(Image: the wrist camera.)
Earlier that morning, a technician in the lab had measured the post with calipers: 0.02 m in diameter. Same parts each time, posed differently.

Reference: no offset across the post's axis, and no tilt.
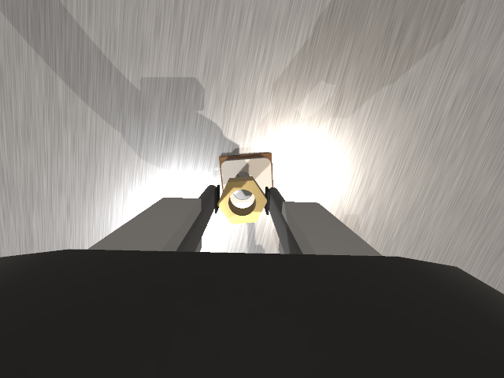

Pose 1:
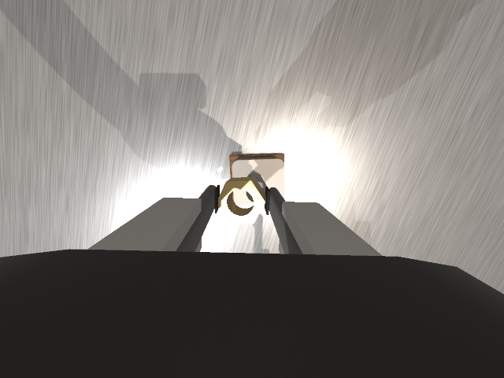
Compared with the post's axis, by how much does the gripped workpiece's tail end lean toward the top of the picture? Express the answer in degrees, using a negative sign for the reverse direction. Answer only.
0

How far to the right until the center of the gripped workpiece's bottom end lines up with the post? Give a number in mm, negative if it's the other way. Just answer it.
11.1

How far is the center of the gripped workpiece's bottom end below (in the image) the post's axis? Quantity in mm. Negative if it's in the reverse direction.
1.0
